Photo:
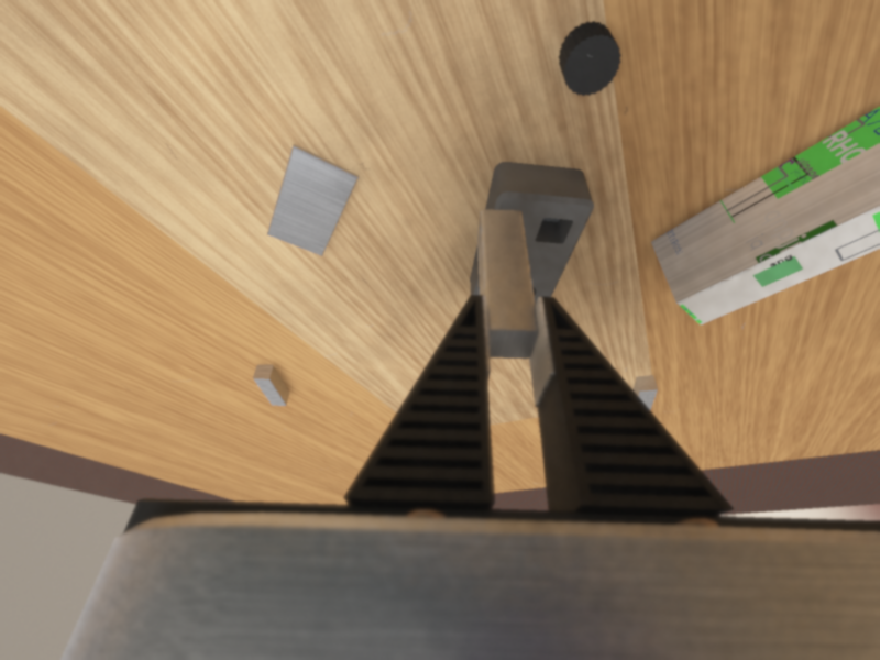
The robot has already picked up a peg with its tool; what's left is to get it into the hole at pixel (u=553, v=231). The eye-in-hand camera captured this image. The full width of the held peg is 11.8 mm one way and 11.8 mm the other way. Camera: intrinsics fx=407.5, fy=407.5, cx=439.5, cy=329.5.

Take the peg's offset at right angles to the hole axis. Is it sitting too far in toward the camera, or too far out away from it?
Too far in toward the camera

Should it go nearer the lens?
No

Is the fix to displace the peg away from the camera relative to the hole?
Yes

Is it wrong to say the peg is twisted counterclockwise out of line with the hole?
No

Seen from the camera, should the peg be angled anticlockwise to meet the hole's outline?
No

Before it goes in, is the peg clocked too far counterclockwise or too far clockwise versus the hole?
counterclockwise

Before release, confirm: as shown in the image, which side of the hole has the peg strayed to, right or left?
Left

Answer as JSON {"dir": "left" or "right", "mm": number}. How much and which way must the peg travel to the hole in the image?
{"dir": "right", "mm": 17.4}
